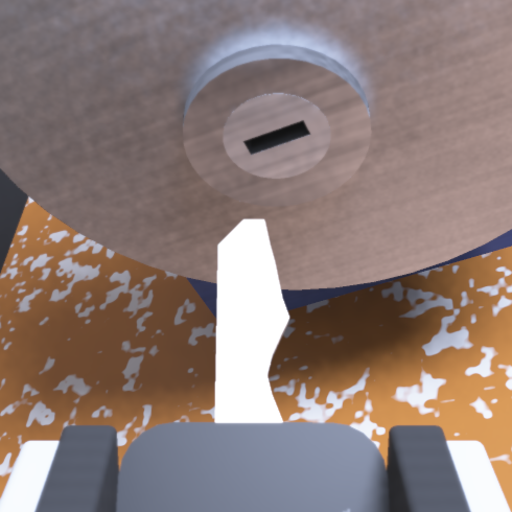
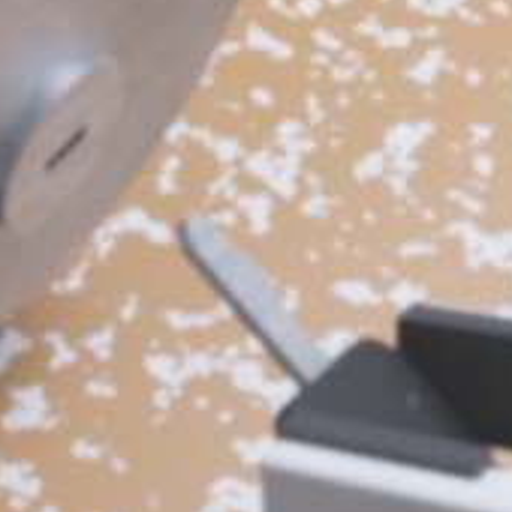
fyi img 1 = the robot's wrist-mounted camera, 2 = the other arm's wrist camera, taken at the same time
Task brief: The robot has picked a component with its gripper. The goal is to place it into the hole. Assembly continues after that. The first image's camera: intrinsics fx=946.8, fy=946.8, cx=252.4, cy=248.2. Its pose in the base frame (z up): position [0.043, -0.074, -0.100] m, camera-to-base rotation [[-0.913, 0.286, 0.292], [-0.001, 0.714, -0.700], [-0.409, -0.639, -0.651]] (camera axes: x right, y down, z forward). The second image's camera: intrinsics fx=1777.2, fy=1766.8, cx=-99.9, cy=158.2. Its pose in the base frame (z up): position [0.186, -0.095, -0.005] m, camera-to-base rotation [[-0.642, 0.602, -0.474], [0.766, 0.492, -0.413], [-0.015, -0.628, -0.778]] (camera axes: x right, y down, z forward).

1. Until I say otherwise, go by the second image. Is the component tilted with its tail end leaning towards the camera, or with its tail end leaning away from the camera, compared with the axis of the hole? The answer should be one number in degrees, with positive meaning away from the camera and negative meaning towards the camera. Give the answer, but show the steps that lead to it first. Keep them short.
If it were straight, the component would be seen about 74° from end-on
It's seen about 86° from end-on
Its tail end leans 86 - 74 = 12° away from the camera, so its tip points towards the camera
Answer: 12
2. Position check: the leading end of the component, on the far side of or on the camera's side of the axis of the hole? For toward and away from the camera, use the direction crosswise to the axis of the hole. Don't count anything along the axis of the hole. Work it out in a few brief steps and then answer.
The second image: tip at (185, 217), hole at (65, 149)
The first image: tip at (253, 223), hole at (276, 137)
Let g be the gap along the axis, d the offset away from the second image's camera, and s the offset downward in the second image
s ≈ -0.4 mm
In the second image it looks 15.6 mm out along the axis: 0.94 g + 0.34 d = 15.6
In the first image it looks -2.8 mm across the axis (right is positive): 0.84 d - 0.55 s = -2.8
Solving: g = 17.9 mm, d = -3.6 mm
Answer: camera's side
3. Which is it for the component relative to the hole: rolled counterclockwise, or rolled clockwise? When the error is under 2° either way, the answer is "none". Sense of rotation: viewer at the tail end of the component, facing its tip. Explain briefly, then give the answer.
Across its tip, its midline runs from (180, 222) to (190, 212)
Matched to the hole, that would run from (182, 220) to (188, 214)
So it's rolled about 24° clockwise
Answer: clockwise
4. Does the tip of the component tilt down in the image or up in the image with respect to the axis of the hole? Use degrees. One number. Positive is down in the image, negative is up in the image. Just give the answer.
-18
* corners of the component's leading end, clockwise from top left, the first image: (243, 220), (264, 220), (264, 227), (243, 227)
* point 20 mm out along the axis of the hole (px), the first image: (279, 250)
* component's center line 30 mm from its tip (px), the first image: (252, 498)
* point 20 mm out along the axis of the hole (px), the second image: (205, 233)
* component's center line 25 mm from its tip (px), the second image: (332, 388)
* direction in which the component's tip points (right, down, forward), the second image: [-0.62, -0.76, 0.20]
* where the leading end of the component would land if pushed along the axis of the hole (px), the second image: (58, 140)
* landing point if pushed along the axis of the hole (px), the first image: (253, 123)
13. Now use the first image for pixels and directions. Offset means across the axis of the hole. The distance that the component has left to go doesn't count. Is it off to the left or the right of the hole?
left
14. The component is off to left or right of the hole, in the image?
Left
